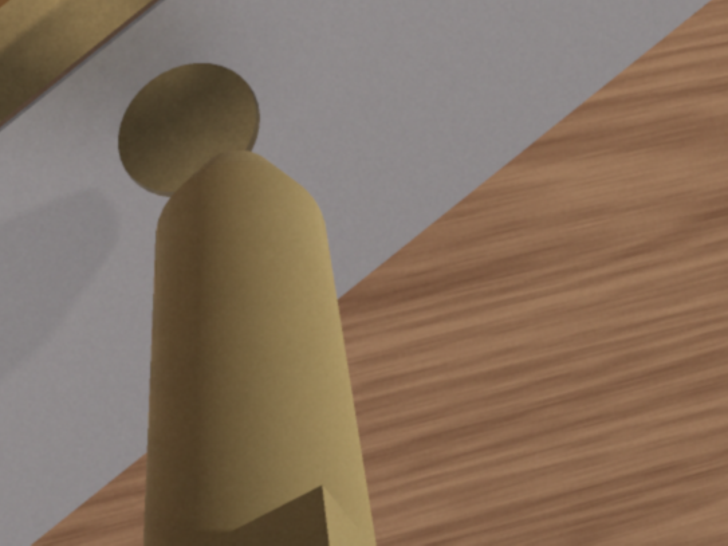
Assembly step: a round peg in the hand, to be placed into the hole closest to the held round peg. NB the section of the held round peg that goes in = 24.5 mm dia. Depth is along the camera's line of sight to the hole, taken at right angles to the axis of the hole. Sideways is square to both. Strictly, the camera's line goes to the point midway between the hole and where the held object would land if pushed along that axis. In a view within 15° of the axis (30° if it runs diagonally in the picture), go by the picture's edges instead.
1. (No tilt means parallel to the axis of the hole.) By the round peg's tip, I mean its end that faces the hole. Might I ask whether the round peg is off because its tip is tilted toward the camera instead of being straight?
No
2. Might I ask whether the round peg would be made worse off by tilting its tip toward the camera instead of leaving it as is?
No
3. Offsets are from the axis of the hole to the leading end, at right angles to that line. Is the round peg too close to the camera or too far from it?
Too close
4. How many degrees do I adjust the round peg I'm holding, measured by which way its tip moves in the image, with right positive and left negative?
-16°
